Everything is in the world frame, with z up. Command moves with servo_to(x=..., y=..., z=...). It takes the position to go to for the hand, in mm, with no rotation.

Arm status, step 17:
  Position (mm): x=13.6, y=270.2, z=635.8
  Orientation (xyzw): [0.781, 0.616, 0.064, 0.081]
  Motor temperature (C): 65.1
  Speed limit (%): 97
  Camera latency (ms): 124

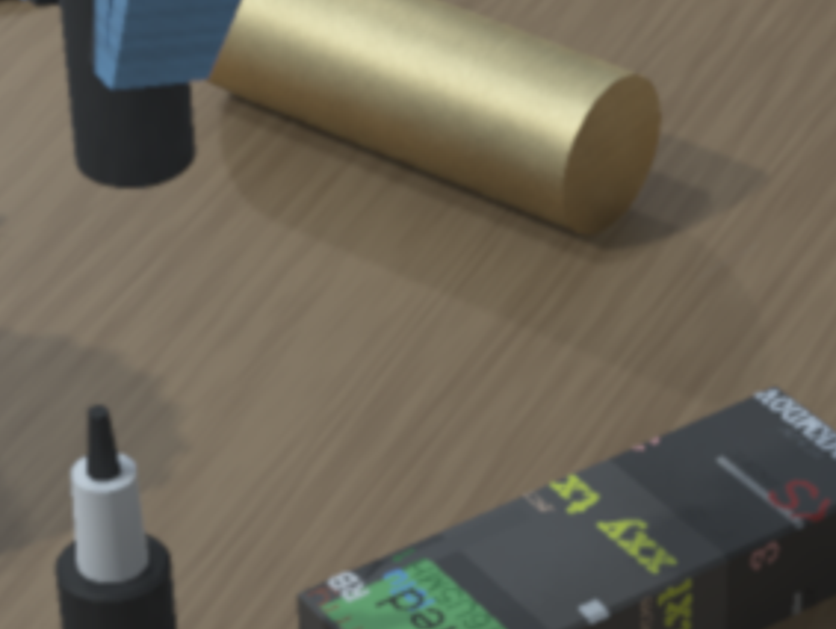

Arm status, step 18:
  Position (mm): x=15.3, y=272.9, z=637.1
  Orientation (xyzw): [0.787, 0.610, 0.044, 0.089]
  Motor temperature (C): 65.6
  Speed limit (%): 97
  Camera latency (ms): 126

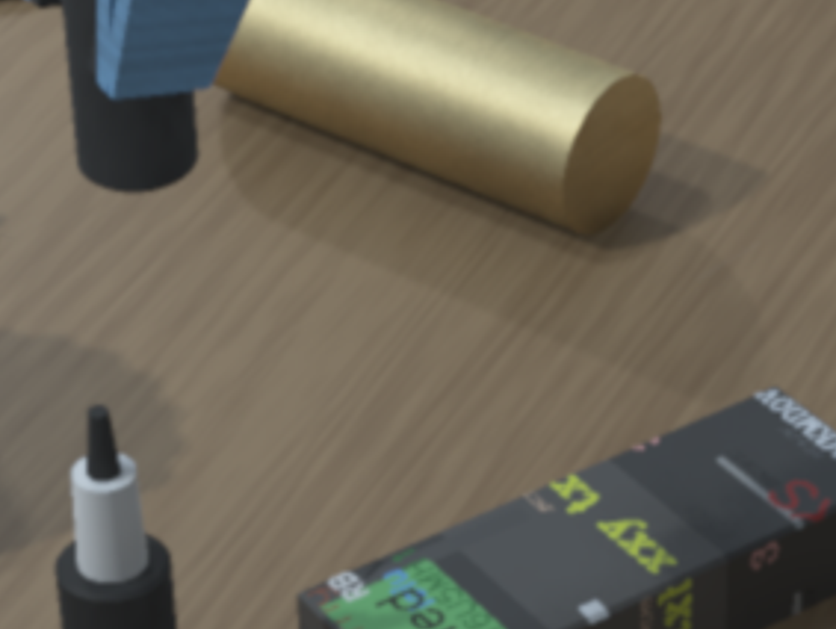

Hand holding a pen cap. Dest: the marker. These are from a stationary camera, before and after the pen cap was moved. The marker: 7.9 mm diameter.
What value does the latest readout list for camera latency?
126 ms
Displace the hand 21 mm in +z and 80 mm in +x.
servo_to(x=95.3, y=272.9, z=658.1)
